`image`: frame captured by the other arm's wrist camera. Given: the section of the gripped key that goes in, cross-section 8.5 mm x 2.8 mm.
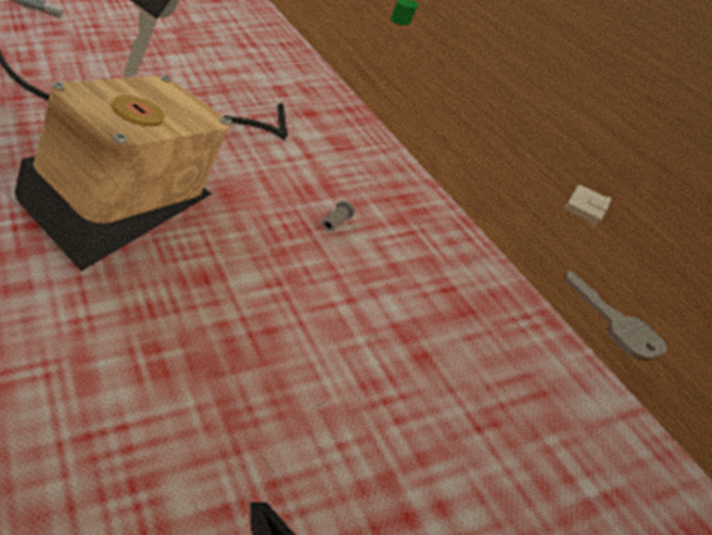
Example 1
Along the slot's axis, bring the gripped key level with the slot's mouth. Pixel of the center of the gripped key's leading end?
[117, 105]
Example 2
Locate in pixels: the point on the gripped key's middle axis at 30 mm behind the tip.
[148, 16]
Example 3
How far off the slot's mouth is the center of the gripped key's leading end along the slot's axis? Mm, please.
16.0 mm
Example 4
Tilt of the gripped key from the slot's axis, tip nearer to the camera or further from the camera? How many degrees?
Nearer, 5 deg
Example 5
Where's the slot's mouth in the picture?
[138, 108]
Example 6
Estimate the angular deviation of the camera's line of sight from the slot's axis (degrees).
66 deg
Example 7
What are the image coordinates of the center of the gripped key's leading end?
[126, 76]
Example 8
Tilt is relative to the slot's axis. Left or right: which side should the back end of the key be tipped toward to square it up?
Left
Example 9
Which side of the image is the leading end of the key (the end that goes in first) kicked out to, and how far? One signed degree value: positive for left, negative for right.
3°
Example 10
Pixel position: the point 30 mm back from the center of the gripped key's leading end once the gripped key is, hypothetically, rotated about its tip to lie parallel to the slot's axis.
[144, 16]
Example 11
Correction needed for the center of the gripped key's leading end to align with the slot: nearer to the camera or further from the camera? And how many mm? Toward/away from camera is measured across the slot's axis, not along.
Unclear from this view: probably between 1.0 mm further and 11.0 mm further. A closer look or another angle would help.
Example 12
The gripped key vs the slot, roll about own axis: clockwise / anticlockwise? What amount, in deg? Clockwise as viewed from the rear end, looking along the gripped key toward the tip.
Can't tell exactly from this view: probably between 11 deg anticlockwise and 59 deg anticlockwise. A closer look or another angle would help.
